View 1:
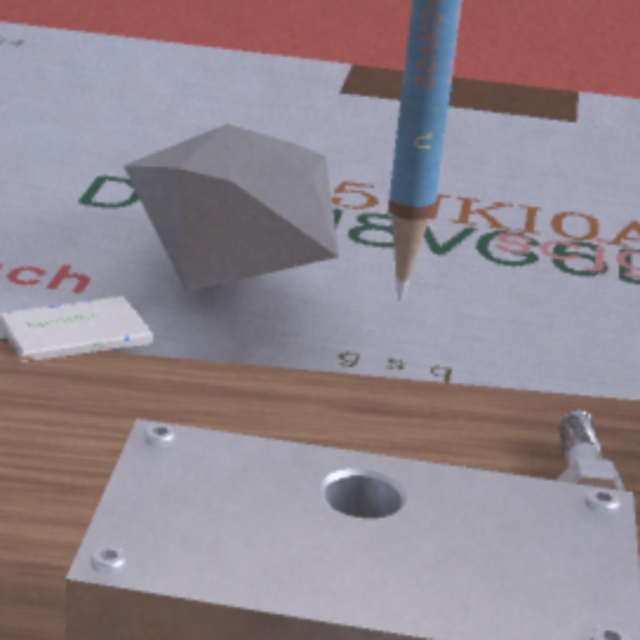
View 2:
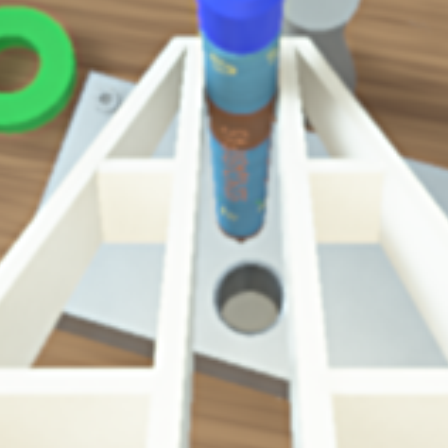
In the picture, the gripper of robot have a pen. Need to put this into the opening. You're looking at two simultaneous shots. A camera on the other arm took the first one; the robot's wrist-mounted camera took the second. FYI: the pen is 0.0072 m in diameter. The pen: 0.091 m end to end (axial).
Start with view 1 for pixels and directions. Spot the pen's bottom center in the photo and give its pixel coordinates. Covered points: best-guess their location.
[400, 300]
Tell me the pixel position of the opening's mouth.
[363, 493]
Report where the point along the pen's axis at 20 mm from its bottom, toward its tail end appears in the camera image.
[414, 186]
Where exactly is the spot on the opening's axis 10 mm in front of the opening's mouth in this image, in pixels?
[368, 444]
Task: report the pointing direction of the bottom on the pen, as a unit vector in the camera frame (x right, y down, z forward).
[-0.04, 0.88, 0.47]
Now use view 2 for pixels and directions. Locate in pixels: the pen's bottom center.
[241, 242]
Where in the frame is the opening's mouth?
[250, 296]
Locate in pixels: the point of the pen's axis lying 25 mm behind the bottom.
[241, 199]
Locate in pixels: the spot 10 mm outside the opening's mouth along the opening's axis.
[251, 286]
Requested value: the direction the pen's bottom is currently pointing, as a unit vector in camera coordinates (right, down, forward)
[0.00, 0.37, 0.93]
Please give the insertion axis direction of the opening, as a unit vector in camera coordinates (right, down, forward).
[0.00, 0.37, 0.93]
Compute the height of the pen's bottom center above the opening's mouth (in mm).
38
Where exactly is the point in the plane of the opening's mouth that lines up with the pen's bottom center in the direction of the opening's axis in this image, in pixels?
[241, 288]
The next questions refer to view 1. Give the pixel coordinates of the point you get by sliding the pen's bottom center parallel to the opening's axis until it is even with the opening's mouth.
[375, 498]
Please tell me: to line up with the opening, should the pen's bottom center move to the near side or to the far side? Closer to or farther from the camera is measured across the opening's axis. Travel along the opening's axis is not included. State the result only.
Far side
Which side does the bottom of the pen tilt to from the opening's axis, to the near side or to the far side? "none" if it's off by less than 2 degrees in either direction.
none
